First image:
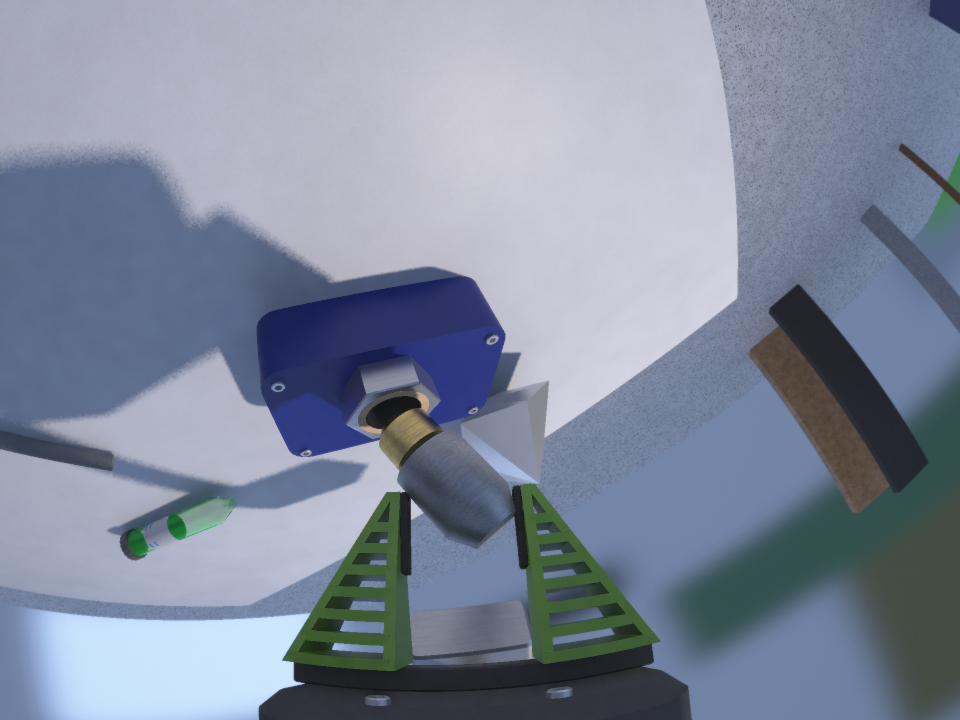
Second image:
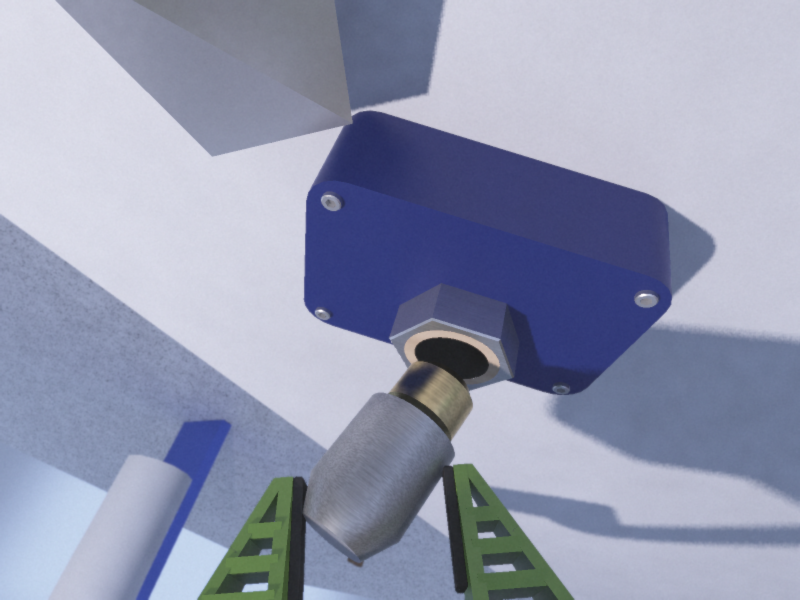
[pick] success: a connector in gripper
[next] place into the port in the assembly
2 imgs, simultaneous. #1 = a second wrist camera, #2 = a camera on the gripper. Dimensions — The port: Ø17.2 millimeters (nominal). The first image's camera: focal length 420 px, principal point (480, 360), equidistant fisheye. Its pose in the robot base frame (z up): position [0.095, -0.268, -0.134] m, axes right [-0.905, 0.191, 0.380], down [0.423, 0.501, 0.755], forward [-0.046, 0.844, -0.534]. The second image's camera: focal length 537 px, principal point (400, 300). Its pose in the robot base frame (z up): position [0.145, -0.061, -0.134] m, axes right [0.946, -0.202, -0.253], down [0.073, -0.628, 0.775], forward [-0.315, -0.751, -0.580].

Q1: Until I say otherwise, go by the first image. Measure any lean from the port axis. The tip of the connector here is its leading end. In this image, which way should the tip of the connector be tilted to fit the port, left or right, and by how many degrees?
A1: Right, 20 degrees

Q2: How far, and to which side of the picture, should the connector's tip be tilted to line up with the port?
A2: 20° to the right

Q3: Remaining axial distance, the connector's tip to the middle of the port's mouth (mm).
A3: 4.7 mm

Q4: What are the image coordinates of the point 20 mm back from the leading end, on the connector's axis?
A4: (442, 474)

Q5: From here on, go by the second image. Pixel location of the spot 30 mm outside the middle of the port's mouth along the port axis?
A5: (420, 488)

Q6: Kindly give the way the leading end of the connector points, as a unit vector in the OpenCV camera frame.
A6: [0.57, -0.65, 0.50]

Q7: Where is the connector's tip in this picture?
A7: (446, 380)

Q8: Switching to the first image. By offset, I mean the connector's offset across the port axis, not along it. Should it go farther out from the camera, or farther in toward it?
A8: Farther out from the camera, 1.6 mm.

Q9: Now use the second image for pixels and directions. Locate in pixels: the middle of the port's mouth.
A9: (451, 359)

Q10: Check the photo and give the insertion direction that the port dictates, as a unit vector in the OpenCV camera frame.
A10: [0.25, -0.77, 0.58]

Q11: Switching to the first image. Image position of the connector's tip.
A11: (397, 424)

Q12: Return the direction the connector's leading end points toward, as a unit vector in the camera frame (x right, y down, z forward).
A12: [-0.68, -0.61, 0.41]

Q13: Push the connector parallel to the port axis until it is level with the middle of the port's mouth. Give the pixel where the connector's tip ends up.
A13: (393, 410)

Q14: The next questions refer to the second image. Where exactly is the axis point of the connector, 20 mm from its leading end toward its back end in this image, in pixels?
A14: (394, 450)

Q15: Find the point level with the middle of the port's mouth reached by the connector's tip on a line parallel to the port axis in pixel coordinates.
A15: (450, 362)

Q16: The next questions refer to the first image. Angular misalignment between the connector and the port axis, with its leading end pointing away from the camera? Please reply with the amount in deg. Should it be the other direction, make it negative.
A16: -1

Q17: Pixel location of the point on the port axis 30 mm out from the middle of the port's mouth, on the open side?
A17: (427, 506)

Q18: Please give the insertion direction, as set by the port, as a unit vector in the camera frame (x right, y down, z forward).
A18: [-0.38, -0.76, 0.53]

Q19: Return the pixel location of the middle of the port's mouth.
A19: (393, 413)
